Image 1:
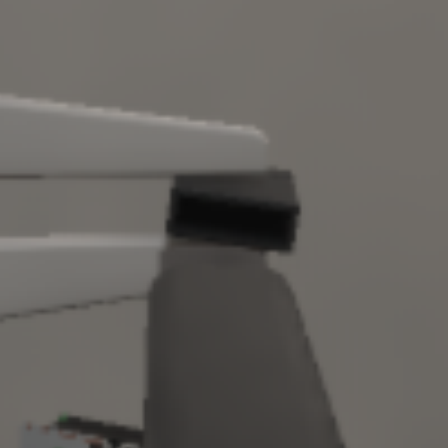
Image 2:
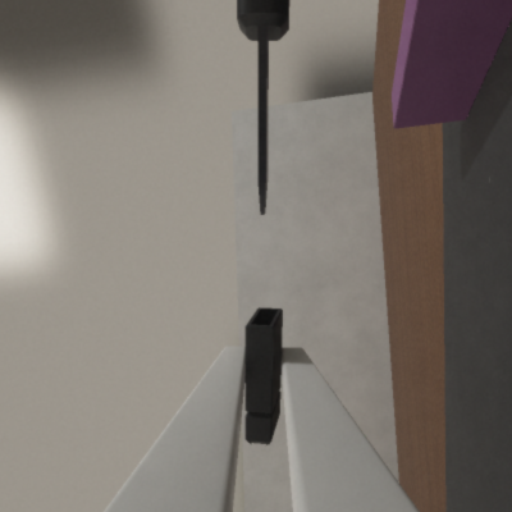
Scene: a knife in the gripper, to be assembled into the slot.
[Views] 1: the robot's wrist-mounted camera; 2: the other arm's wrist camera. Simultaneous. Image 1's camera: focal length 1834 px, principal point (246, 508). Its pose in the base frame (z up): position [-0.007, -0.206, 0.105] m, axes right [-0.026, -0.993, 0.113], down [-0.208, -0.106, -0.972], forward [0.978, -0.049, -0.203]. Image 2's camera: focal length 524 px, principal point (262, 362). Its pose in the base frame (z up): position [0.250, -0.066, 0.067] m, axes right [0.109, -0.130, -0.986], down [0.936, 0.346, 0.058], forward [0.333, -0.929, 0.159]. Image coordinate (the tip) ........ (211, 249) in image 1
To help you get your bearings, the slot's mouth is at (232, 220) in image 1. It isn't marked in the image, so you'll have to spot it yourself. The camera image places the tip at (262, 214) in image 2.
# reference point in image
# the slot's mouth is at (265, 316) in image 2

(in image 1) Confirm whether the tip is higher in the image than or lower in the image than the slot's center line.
Higher

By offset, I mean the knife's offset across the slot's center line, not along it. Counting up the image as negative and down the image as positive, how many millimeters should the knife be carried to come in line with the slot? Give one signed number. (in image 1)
+1.0 mm

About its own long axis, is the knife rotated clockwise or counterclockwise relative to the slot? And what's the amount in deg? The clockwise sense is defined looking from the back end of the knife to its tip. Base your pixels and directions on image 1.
Counterclockwise, 7.0°

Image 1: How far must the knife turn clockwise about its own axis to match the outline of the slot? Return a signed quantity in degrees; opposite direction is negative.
7.0

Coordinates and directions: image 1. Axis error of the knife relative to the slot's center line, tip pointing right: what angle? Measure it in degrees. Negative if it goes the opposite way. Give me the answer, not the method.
-1.9

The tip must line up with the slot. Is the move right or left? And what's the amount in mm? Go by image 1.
Right, 3.2 mm

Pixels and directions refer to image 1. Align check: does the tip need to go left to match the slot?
No

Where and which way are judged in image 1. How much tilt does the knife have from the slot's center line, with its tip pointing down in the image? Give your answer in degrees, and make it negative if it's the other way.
0.5
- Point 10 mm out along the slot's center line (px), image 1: (232, 231)
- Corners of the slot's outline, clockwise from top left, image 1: (178, 195), (291, 212), (285, 245), (173, 228)
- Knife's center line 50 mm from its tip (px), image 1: (222, 326)
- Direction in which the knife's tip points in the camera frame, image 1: [-0.04, -0.32, 0.95]
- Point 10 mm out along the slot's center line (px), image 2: (265, 282)
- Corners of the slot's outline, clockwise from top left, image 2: (261, 308), (278, 309), (269, 325), (250, 324)
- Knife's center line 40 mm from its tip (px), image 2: (263, 43)
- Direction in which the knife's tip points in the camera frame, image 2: [0.00, 0.95, 0.32]
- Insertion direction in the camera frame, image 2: [-0.01, 0.94, 0.35]
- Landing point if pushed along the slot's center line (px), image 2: (261, 319)
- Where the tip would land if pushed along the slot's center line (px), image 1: (212, 214)
